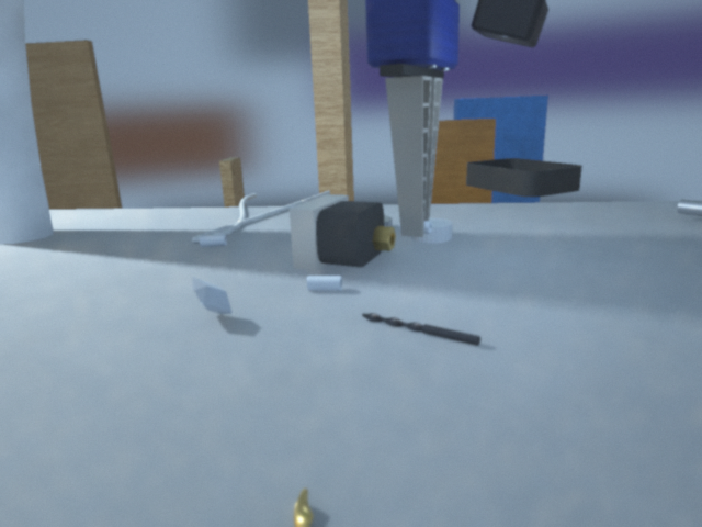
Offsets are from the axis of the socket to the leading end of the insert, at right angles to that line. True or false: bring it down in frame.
True
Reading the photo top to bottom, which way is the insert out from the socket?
Toward the top
